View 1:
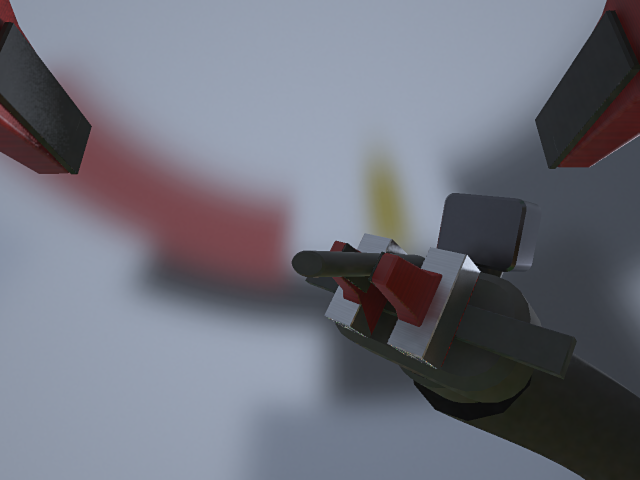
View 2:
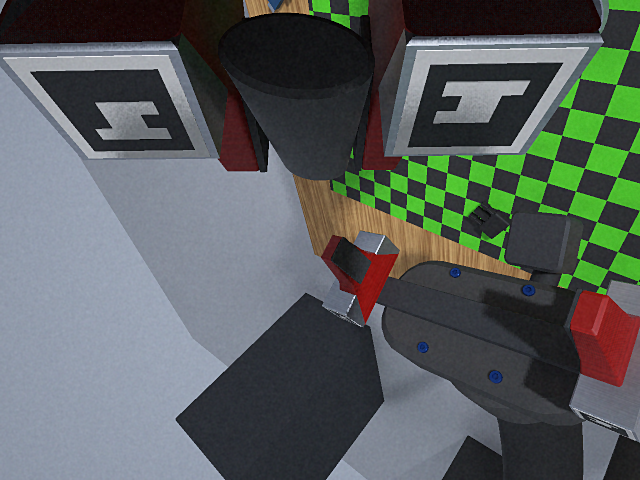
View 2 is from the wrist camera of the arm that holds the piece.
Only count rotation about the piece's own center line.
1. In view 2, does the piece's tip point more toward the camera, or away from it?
away

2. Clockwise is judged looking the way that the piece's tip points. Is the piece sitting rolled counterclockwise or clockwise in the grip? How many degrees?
clockwise, 7.9 degrees

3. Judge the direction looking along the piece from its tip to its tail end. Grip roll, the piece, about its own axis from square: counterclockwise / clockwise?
counterclockwise

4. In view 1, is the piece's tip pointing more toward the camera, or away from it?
toward
